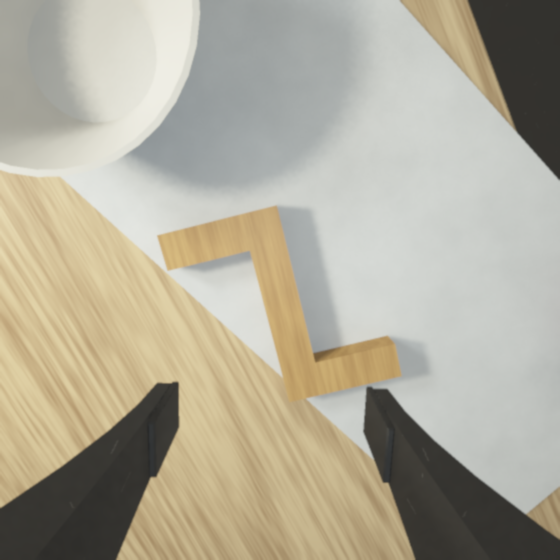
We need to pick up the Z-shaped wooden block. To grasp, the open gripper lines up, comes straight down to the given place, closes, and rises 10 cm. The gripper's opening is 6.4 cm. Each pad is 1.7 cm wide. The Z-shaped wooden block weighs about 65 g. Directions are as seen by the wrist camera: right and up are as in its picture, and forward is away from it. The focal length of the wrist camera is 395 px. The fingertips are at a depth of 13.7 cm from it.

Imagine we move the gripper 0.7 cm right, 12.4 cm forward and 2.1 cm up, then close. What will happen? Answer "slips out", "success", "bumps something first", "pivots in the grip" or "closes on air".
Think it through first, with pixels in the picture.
Open fingertips: (238, 313) and (334, 316)
Their height above the table: 2.2 cm
Way in: clear.
Between the pads: nothing. They close 0.3 cm short of it.
Answer: closes on air

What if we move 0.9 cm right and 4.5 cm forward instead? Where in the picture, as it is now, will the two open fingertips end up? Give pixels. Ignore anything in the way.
(223, 373) and (362, 377)

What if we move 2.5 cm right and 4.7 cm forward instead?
(258, 372) and (396, 376)

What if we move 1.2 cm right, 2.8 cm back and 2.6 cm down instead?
(195, 533) and (428, 539)

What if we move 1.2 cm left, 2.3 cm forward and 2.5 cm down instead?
(163, 447) and (321, 451)
